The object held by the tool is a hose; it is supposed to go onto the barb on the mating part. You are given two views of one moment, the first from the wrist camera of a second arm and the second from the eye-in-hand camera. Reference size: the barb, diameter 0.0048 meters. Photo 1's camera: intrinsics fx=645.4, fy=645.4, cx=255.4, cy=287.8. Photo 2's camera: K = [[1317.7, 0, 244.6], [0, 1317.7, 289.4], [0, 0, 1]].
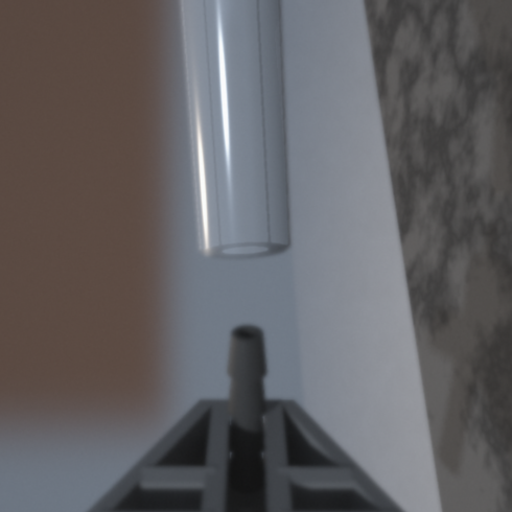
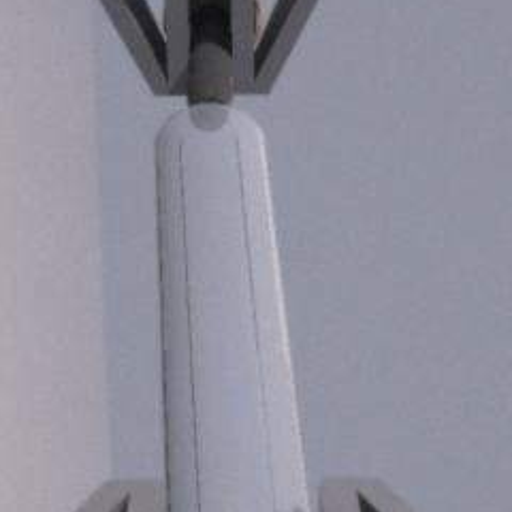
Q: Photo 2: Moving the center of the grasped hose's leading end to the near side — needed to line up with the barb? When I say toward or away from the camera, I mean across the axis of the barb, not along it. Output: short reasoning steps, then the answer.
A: Photo 2: leading end at (208, 144), barb at (208, 114)
Photo 1: leading end at (245, 250), barb at (247, 332)
Let g be the gap along the axis, d the offset away from photo 2's camera, and s the offset to the right in photo 2
s ≈ 0.1 mm
In photo 2 it looks 2.6 mm out along the axis: 0.44 g + 0.9 d = 2.6
In photo 1 it looks 8.5 mm out along the axis: 0.87 g + 0.49 d + 0.03 s = 8.5
Solving: g = 11.2 mm, d = -2.6 mm
Final answer: No
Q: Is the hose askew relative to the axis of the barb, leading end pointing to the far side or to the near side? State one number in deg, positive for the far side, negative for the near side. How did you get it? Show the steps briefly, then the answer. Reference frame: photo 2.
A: Leading end at (208, 144)
30 mm back along its center line: (229, 419)
If it were straight, that would be at (201, 351)
The difference has a component of 73.6 px to the far side
At about 11.48 px/mm, that's 73.6 / 11.48 = 6.4 mm
Its rear end leans asin(6.4 / 30) = 12° that way, so its leading end points to the near side
Final answer: -12
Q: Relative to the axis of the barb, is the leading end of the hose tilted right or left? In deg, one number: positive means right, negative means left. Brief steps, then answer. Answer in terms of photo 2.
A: Leading end at (208, 144)
30 mm back along its center line: (229, 419)
If it were straight, that would be at (201, 351)
The difference has a component of 31.3 px right
At about 14.52 px/mm, that's 31.3 / 14.52 = 2.2 mm
Its rear end leans asin(2.2 / 30) = 4° that way, so its leading end points left
Final answer: -4
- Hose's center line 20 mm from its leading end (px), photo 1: (233, 43)
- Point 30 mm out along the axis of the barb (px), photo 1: (248, 54)
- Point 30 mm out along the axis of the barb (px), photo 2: (202, 291)
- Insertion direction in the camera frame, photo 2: [-0.01, -0.56, 0.83]
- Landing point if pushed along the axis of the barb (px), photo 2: (210, 88)
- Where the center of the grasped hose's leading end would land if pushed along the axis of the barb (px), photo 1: (245, 344)
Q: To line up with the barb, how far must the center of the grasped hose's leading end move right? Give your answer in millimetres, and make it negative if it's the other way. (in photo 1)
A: 0.2
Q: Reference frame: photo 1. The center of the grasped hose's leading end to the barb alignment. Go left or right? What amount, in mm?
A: Right, 0.2 mm
